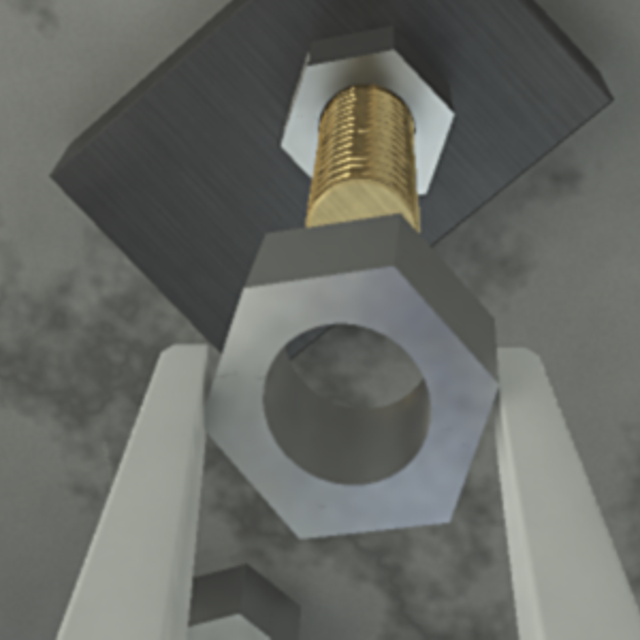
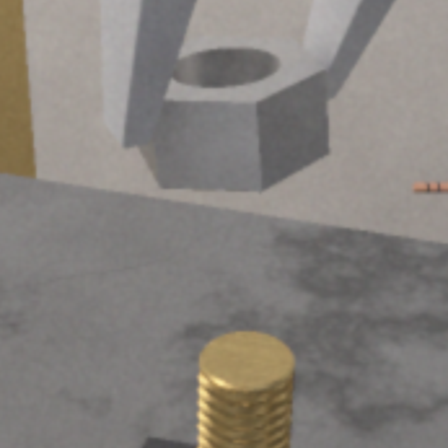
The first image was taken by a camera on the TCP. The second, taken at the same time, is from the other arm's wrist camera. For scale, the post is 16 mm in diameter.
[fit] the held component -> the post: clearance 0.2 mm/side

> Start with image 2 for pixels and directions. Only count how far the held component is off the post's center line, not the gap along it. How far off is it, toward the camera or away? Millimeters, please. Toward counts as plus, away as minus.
-4.8 mm
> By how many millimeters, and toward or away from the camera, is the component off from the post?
4.8 mm away from the camera.
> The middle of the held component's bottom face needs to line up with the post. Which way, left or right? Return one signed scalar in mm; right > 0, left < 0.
+3.2
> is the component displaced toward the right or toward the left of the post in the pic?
toward the left
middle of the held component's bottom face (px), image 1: (358,336)
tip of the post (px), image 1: (362,232)
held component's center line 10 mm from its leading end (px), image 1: (349,385)
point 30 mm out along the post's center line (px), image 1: (357,360)
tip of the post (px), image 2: (247,357)
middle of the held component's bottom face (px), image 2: (232,152)
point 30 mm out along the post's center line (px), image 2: (252,194)
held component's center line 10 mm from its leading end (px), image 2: (226,90)
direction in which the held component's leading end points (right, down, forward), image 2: [0.06, 0.89, 0.46]
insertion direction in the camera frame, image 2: [-0.04, 0.88, 0.48]
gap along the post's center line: 34.6 mm
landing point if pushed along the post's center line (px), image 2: (228,339)
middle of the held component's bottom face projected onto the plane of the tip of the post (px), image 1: (363,193)
